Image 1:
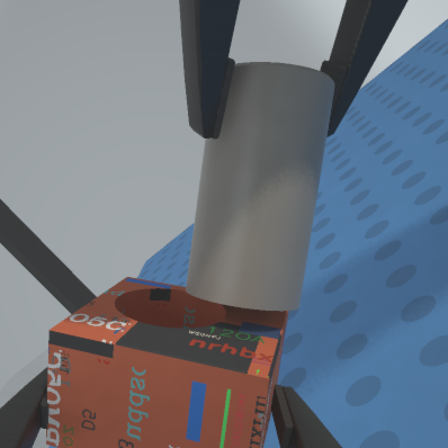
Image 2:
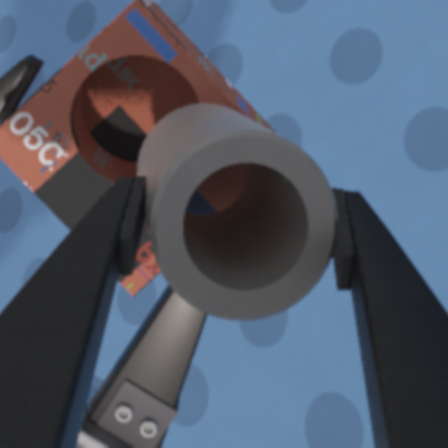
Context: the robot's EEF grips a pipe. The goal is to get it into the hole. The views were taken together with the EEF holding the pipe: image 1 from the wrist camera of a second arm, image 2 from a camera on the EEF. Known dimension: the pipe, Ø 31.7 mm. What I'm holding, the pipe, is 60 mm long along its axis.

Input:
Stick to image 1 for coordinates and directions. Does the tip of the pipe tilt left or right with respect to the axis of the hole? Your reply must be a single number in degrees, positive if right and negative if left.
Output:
-1

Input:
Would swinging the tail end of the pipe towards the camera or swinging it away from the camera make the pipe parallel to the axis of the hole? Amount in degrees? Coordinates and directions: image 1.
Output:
Towards, 9 degrees

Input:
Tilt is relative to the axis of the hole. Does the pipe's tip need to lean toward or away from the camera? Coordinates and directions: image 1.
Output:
It needs to lean away from the camera.

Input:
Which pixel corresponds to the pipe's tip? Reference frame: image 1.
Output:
(241, 297)

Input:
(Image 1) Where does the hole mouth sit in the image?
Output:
(170, 306)

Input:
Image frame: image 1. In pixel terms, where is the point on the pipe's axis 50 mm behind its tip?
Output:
(267, 115)

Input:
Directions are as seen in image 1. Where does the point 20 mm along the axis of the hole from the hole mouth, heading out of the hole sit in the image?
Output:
(176, 238)

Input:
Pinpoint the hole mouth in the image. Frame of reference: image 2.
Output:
(136, 120)

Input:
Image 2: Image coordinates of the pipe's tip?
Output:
(204, 170)

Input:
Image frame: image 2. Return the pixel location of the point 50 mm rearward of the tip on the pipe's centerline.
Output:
(236, 214)

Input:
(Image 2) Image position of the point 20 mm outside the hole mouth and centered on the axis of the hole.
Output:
(129, 139)

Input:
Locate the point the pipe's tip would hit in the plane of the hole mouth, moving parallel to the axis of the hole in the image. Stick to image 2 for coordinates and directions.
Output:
(204, 164)

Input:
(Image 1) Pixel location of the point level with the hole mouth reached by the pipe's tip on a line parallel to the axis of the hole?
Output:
(239, 313)
